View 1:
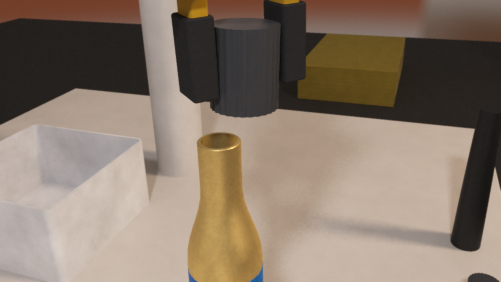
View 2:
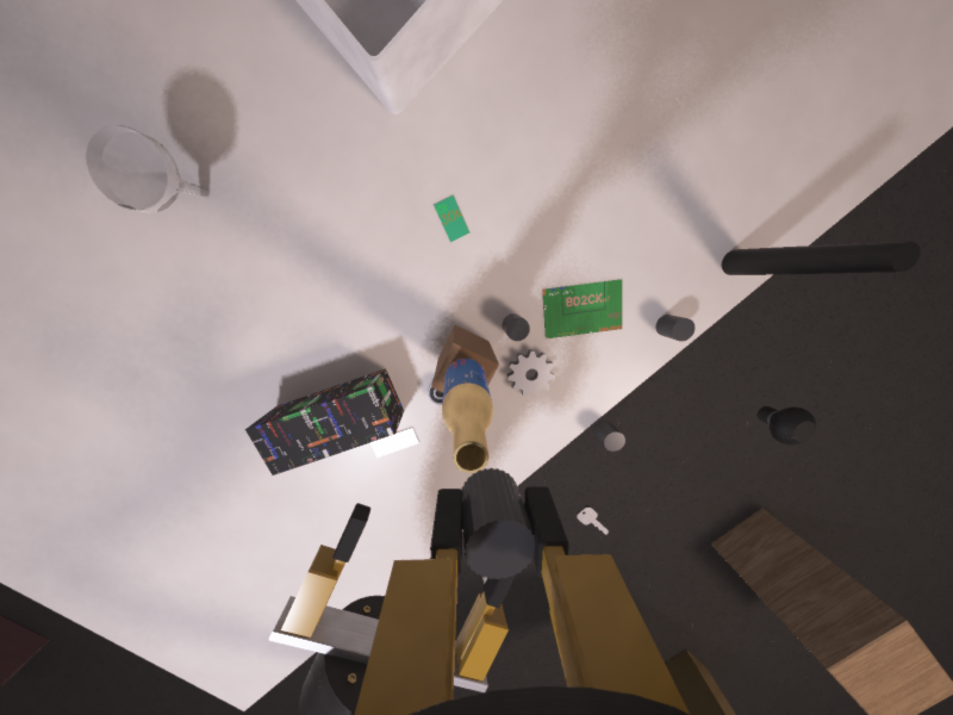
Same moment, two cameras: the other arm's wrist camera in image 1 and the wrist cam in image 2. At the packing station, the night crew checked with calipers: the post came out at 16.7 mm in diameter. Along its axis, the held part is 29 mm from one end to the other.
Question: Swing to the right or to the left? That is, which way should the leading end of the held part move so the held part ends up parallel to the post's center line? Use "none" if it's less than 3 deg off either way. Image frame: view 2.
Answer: none

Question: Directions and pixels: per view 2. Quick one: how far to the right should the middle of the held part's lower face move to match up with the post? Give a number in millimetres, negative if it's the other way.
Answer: -6.4

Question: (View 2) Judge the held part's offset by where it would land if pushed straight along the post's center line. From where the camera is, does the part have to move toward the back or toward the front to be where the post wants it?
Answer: front
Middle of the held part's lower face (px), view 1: x=244, y=105
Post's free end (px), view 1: x=218, y=140
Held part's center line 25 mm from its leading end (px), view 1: x=244, y=35
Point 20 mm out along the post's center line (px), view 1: x=216, y=90
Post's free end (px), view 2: x=471, y=457
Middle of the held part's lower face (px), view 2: x=489, y=493
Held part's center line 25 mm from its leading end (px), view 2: x=498, y=540
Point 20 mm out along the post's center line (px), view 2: x=472, y=485
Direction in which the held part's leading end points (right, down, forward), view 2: [-0.09, -0.25, 0.96]
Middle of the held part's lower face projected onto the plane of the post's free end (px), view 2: x=486, y=471
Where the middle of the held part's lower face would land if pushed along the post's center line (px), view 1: x=245, y=144

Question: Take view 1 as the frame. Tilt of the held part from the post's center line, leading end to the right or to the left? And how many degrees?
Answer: Left, 1.7 deg

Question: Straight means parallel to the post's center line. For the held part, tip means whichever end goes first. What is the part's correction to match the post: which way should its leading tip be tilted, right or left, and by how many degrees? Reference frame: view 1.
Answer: Right, 1.7 degrees
